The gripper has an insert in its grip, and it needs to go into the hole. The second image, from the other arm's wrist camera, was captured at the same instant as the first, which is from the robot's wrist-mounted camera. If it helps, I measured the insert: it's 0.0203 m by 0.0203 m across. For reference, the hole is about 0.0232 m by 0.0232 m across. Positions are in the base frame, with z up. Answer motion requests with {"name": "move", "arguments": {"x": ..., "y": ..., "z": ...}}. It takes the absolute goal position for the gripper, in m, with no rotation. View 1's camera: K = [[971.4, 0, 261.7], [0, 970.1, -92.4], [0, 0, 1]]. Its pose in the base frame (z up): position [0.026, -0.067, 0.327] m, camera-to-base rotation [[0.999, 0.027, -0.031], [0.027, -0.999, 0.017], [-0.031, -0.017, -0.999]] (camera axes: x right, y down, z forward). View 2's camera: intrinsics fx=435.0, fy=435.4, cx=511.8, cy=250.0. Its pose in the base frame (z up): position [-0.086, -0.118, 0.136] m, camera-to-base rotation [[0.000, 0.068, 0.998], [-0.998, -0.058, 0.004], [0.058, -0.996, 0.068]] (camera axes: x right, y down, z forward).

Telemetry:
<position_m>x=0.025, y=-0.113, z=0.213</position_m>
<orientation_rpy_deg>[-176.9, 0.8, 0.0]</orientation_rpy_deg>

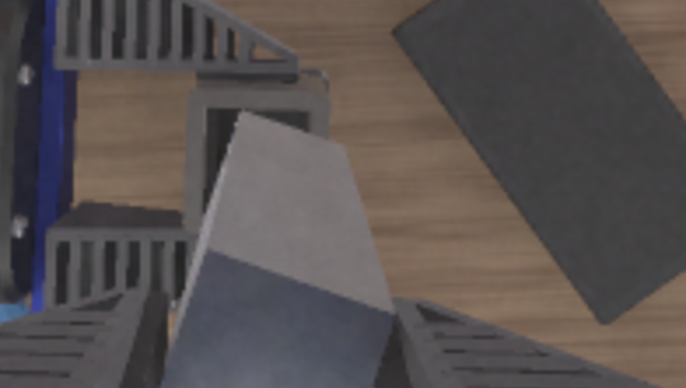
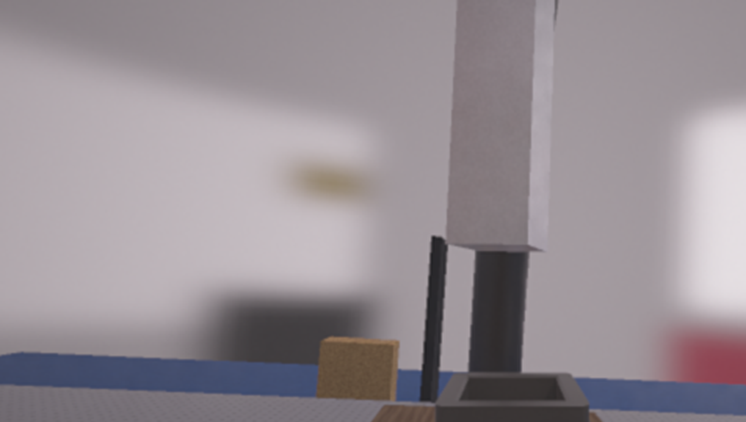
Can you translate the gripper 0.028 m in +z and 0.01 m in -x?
{"name": "move", "arguments": {"x": 0.015, "y": -0.113, "z": 0.241}}
